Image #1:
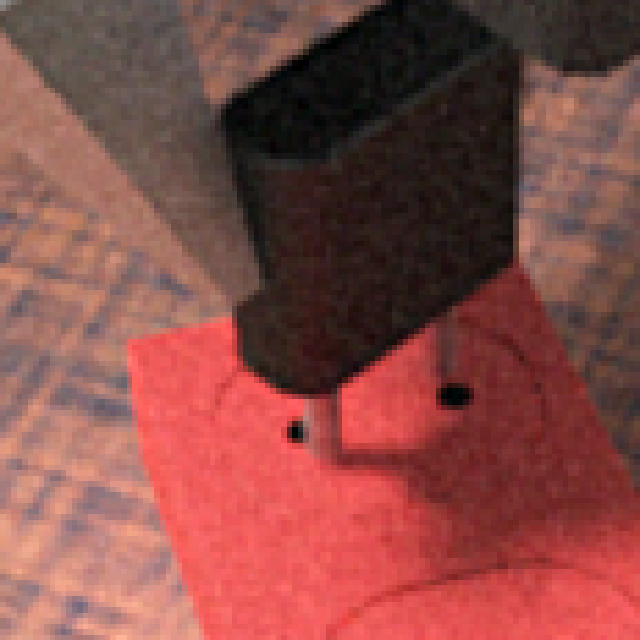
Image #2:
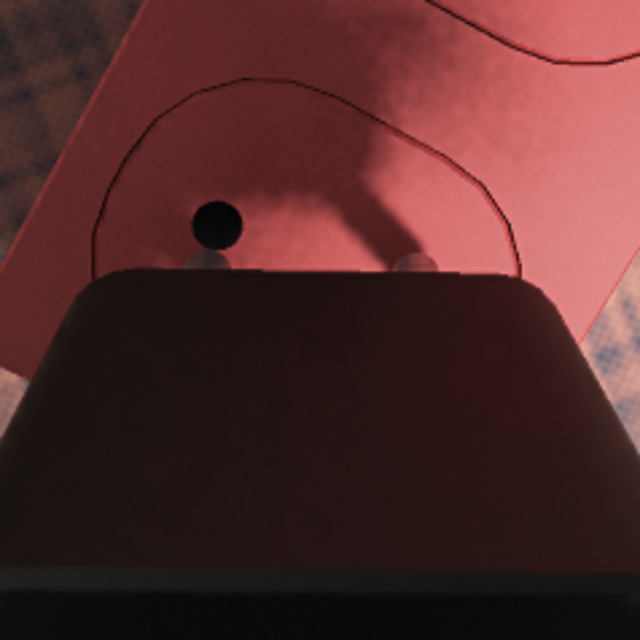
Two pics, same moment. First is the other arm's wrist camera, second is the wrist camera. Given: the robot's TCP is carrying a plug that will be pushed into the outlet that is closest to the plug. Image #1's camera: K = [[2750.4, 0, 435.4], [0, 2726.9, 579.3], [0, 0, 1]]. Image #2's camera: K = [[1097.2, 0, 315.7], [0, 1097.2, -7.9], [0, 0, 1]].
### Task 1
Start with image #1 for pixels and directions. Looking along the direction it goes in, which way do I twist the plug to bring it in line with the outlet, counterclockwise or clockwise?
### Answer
Twist it 28° clockwise.
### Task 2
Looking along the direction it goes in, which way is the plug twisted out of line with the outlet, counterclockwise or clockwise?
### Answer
It's twisted 28° counterclockwise out of line.
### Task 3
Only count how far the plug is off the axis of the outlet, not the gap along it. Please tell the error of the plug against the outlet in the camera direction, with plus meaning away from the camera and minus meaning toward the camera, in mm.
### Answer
-0.8 mm
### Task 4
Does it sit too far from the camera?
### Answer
No.
